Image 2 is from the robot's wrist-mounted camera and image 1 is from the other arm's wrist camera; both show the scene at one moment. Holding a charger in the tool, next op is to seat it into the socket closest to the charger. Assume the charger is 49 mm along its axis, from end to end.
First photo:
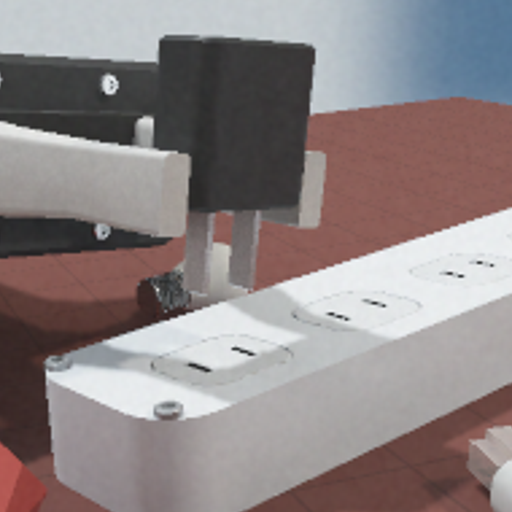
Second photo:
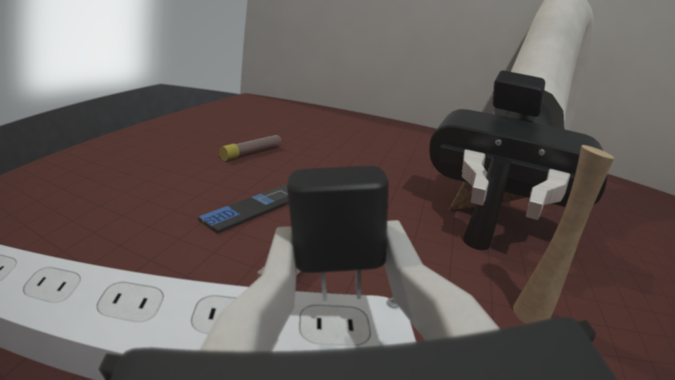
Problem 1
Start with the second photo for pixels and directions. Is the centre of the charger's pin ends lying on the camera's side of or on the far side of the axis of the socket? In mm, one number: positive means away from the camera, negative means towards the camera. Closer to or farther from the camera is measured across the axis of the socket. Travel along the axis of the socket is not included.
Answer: 0
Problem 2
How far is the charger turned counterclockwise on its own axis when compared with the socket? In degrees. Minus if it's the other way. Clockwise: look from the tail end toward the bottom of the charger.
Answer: 0
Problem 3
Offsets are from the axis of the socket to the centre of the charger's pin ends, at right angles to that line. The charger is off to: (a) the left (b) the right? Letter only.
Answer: b
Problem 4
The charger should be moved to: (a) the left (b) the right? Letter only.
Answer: a
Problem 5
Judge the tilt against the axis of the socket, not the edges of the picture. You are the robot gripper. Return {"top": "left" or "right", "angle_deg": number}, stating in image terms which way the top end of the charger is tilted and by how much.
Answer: {"top": "left", "angle_deg": 9}
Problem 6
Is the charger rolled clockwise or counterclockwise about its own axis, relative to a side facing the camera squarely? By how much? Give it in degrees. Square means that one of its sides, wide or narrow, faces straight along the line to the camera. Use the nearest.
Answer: counterclockwise, 2 degrees
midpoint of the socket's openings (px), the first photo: (221, 359)
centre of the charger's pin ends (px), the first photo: (218, 290)
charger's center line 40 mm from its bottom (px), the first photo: (235, 87)
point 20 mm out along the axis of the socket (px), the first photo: (218, 267)
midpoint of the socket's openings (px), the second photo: (334, 324)
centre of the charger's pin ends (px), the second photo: (341, 295)
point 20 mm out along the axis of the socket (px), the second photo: (341, 286)
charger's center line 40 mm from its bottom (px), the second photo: (338, 200)
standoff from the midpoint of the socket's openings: 15 mm
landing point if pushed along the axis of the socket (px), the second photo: (336, 323)
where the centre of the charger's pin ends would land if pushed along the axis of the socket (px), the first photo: (220, 360)
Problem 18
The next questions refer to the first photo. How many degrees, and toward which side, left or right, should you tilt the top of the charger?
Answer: 6 degrees, left
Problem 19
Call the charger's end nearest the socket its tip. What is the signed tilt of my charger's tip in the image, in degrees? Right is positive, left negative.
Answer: -6°
